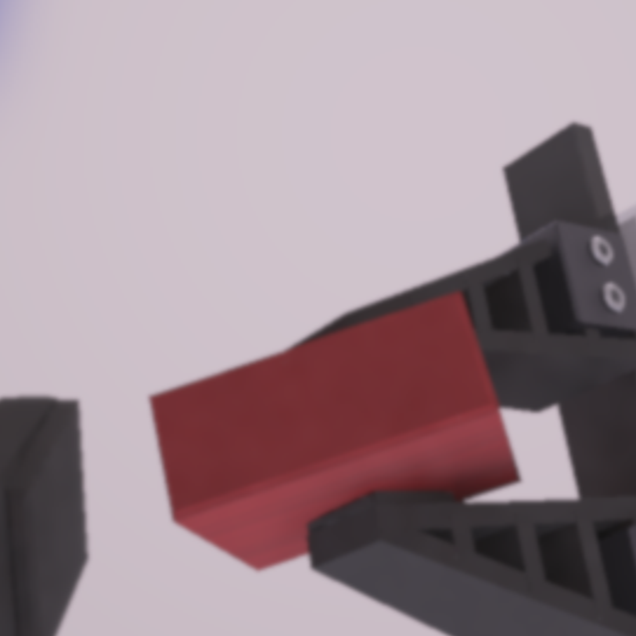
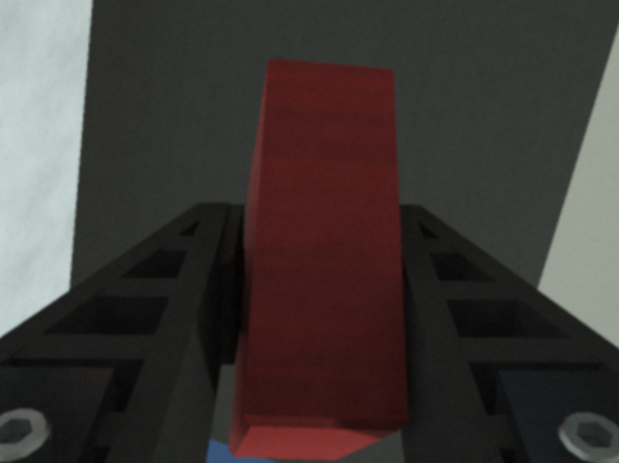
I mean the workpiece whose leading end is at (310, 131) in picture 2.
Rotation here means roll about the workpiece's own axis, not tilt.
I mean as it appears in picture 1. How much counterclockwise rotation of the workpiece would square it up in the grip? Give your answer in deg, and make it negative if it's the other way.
-7

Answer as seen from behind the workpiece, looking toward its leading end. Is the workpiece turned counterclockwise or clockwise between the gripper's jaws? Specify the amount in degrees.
7° clockwise

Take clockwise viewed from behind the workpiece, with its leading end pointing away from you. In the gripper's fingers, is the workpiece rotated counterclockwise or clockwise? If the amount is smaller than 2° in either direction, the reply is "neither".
clockwise
